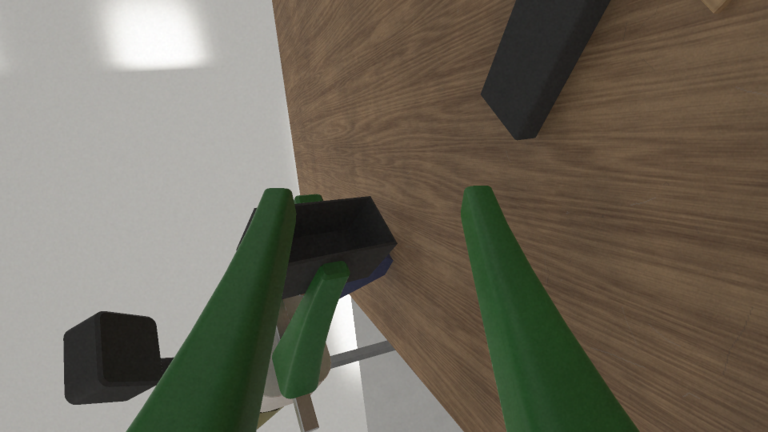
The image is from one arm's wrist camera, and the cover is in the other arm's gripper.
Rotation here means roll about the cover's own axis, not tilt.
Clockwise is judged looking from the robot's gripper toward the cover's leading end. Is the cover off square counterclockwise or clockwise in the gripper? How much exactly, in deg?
clockwise, 6 deg
